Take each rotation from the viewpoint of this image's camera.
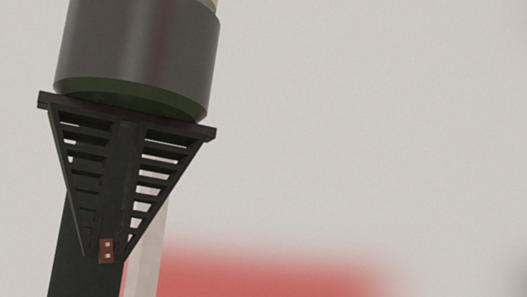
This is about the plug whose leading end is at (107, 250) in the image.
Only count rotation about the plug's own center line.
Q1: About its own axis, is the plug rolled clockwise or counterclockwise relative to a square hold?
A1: Counterclockwise
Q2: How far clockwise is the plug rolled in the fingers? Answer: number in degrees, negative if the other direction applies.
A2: -11
